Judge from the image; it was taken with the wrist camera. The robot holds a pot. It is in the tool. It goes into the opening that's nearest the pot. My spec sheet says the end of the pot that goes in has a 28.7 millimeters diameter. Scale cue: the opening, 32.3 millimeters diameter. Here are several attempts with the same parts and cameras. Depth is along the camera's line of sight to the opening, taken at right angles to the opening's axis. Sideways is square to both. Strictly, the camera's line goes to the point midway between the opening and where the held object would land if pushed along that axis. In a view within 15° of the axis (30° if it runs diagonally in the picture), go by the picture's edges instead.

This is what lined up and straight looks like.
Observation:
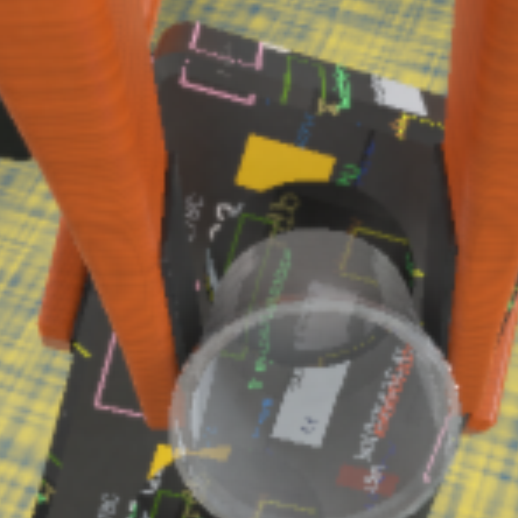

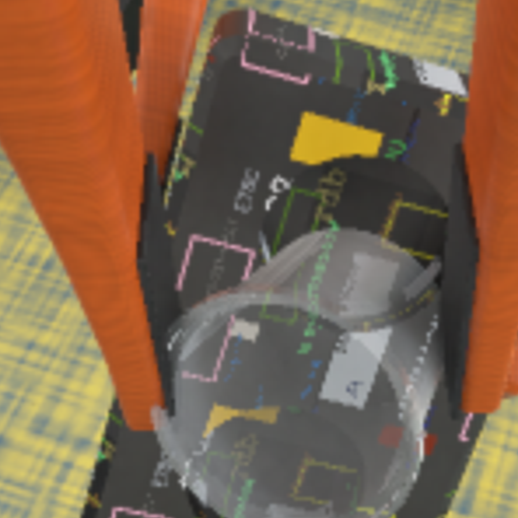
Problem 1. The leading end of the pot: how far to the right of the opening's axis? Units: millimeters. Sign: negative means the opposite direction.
-2.1

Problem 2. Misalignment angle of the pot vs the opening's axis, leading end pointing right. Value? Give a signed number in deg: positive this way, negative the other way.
21

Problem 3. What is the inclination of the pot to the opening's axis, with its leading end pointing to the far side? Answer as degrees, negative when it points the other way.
3

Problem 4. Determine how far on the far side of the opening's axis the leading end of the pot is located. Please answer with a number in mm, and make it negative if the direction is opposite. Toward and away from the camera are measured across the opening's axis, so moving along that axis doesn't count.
-1.1

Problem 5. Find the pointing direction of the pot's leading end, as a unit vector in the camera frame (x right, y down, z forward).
[0.27, -0.38, 0.89]

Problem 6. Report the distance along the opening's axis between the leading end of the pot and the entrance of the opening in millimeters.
27.6 mm

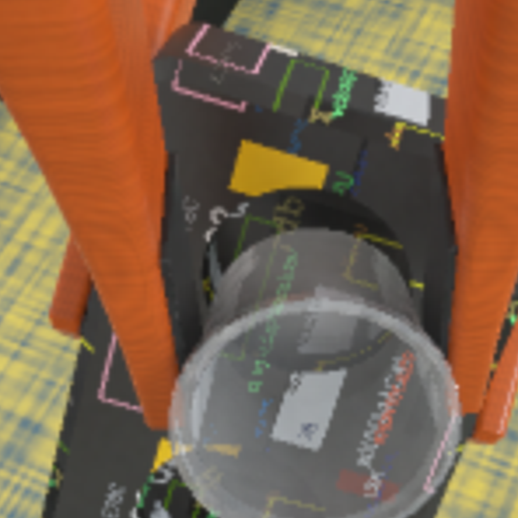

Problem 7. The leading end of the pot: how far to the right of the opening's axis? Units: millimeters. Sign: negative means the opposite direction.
2.1

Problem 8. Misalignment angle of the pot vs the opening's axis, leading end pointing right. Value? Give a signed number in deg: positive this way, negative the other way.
-7

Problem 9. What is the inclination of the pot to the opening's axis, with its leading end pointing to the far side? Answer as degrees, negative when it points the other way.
3

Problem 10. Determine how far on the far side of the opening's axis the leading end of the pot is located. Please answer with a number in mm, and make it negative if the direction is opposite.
-1.3

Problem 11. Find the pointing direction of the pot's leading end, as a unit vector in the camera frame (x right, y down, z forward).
[-0.09, -0.40, 0.91]

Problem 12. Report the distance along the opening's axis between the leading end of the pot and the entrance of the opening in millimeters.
12.4 mm

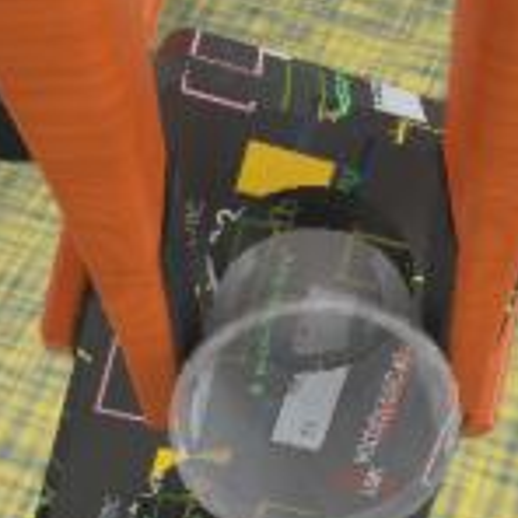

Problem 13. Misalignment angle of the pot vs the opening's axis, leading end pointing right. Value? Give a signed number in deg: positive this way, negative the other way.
0

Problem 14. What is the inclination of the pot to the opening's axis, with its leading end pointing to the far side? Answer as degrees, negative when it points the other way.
0

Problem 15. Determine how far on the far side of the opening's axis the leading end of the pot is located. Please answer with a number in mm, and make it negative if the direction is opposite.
-1.2

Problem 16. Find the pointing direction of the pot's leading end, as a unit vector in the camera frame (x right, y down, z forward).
[-0.09, -0.40, 0.91]

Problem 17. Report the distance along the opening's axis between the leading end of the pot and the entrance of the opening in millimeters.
14.9 mm

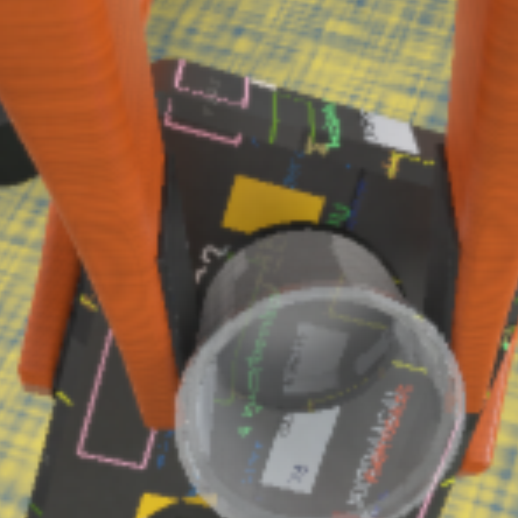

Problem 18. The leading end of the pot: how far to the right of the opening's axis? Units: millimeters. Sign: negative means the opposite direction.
0.2

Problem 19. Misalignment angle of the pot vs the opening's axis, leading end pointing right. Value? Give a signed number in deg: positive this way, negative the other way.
-4

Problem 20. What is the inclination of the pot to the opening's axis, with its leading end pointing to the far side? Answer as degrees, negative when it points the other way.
3

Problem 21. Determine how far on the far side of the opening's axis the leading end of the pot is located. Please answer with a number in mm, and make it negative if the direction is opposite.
-2.9

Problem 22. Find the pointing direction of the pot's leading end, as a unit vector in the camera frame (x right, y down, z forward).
[-0.18, -0.35, 0.92]

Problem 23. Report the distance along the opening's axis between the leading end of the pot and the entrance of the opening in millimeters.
6.5 mm

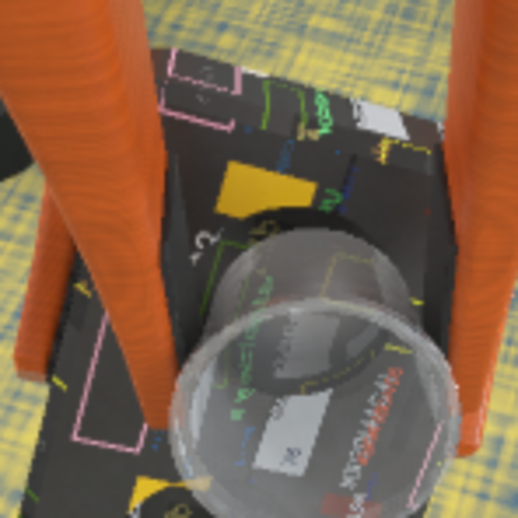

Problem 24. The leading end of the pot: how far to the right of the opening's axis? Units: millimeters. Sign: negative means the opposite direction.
2.7

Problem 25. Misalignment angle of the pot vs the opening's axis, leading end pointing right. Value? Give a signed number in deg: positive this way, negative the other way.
2

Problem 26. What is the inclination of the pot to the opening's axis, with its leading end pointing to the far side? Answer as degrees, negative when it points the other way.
0

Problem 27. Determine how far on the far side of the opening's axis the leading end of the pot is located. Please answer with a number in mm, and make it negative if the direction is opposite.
-2.4

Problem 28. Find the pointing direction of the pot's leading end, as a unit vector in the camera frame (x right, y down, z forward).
[-0.09, -0.40, 0.91]

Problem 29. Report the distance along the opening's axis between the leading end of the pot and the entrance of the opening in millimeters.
10.3 mm

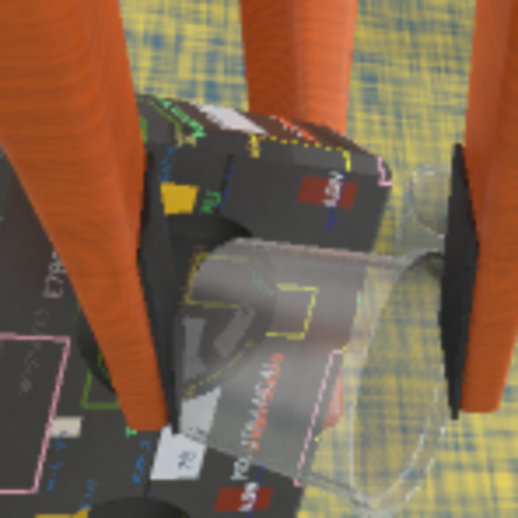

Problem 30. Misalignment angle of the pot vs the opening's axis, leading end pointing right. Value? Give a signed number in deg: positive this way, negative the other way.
-29

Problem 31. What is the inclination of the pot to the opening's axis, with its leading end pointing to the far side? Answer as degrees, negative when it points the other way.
-20

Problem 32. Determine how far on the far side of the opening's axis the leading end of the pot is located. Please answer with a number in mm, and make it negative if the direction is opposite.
-3.7

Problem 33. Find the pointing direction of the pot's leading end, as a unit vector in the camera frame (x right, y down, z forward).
[-0.91, -0.17, 0.39]

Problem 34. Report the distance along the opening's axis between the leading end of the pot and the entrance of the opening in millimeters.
19.7 mm
